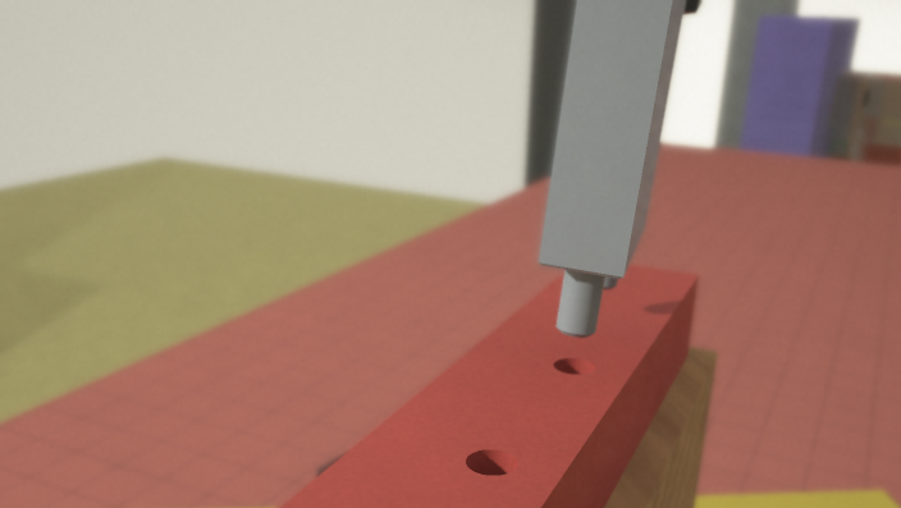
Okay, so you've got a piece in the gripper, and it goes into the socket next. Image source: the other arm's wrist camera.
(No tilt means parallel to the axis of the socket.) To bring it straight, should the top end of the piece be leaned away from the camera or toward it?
Lean it 5 degrees toward the camera.
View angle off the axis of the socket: 64 degrees
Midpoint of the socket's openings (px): (537, 408)
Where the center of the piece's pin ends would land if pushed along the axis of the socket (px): (585, 352)
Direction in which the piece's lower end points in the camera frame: [-0.13, 0.95, 0.29]
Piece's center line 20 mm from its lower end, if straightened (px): (601, 175)

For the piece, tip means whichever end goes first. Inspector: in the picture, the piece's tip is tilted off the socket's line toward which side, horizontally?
Left

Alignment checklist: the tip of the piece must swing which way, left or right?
right

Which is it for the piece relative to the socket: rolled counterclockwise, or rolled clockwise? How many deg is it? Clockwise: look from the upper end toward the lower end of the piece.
9 degrees counterclockwise

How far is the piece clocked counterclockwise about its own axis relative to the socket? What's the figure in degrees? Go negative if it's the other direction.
9
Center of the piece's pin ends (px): (589, 307)
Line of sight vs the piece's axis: 77 degrees
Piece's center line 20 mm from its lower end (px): (611, 175)
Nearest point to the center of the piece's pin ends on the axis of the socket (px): (541, 357)
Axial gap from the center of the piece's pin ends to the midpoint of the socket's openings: 7.4 mm

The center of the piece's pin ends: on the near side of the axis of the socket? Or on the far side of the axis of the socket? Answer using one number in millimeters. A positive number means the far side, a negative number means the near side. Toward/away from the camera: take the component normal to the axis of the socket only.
21.3

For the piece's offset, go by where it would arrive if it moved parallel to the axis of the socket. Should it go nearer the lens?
Yes
